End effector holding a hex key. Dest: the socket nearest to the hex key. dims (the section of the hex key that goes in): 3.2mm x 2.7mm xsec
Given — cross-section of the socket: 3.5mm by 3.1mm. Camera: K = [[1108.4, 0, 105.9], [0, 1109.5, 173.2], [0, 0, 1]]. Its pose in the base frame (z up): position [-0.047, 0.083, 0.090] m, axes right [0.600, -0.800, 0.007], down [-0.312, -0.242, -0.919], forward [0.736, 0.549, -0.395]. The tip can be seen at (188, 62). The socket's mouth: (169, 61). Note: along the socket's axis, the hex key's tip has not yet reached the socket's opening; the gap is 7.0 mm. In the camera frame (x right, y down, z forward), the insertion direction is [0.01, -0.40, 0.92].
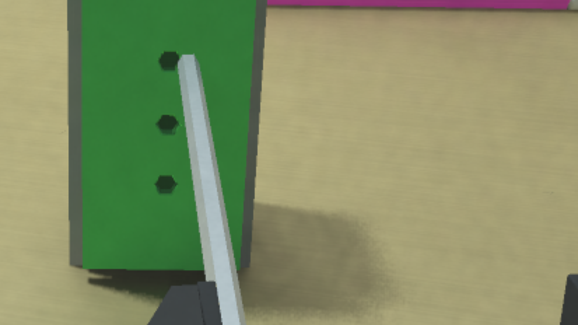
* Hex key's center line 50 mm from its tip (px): (214, 232)
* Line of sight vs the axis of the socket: 18°
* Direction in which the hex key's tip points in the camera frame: [0.01, -0.45, 0.89]
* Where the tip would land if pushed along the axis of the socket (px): (185, 48)
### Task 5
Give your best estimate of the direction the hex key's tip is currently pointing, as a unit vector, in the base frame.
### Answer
[0.80, 0.59, 0.06]
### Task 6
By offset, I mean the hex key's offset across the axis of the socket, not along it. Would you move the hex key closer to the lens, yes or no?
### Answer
No
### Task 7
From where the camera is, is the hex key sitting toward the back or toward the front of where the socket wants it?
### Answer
front
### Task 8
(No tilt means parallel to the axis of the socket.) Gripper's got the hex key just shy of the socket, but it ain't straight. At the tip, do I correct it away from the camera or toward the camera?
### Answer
Away
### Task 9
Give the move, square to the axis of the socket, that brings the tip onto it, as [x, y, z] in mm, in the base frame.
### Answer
[-1.4, 1.9, -2.1]
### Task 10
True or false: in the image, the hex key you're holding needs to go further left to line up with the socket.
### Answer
True
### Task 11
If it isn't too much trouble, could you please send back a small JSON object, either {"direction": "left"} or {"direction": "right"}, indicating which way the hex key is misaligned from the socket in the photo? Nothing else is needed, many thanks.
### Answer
{"direction": "right"}
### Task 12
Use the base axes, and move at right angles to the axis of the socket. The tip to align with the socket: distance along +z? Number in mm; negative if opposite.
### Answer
-2.1
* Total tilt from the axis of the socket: 4°
